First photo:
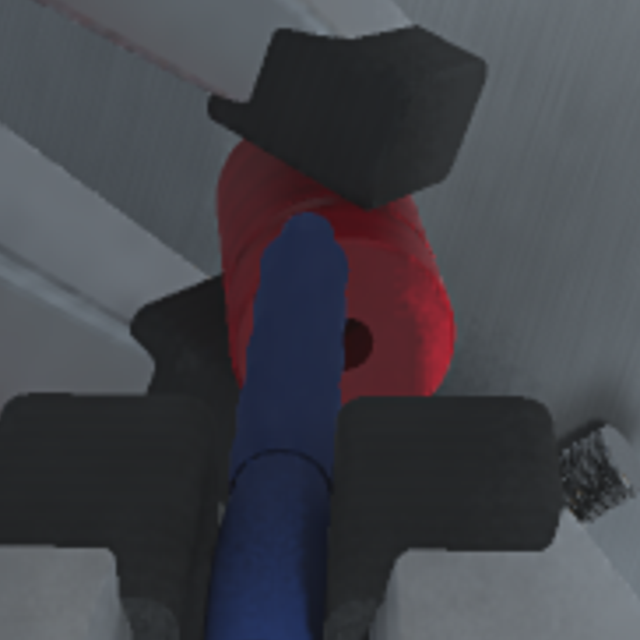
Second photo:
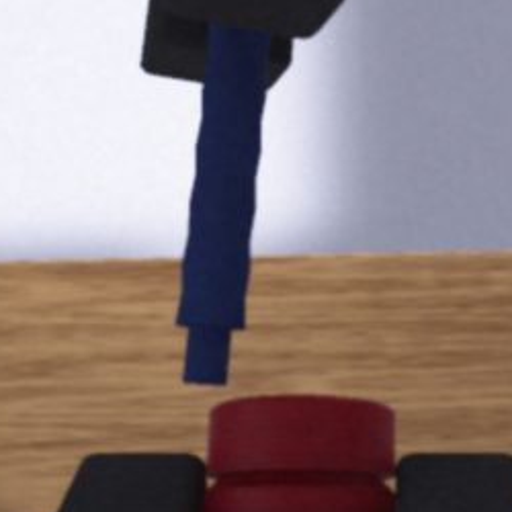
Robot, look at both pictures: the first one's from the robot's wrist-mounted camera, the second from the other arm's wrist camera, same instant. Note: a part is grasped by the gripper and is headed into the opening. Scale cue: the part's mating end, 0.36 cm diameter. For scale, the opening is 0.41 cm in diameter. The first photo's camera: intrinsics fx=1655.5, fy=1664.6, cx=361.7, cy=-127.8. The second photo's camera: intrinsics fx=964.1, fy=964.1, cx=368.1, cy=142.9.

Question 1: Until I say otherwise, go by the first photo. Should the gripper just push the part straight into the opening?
Not yet. Swing the part's back end 8° right, pivoting on its tip. Shift the part 0.9 mm right and 9.3 mm away from the camera. Then slide it straight in.
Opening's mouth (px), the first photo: [344, 344]
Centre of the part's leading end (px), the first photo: [307, 235]
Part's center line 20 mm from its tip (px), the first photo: [289, 411]
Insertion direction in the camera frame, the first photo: [-0.13, -0.26, 0.96]
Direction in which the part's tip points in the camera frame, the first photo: [0.02, -0.27, 0.96]
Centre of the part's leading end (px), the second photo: [204, 384]
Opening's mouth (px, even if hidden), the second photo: [302, 408]
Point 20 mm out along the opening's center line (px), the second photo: [308, 188]
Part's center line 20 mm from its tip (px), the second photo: [228, 144]
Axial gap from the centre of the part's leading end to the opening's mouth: 1.1 mm
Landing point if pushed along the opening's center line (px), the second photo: [203, 398]
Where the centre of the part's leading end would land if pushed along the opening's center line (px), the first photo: [306, 227]
